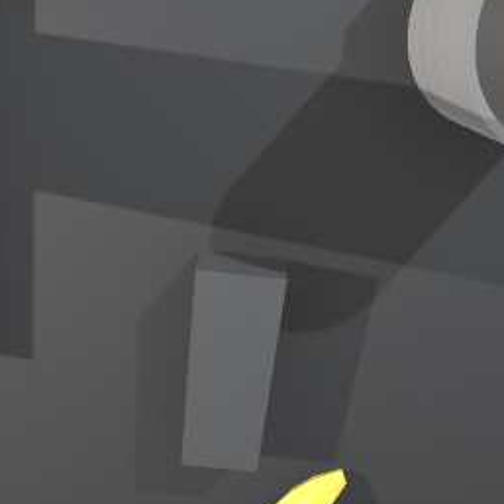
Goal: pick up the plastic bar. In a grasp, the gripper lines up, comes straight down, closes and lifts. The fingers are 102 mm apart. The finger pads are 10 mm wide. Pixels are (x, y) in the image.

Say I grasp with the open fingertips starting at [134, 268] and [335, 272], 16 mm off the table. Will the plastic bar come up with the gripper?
Yes.
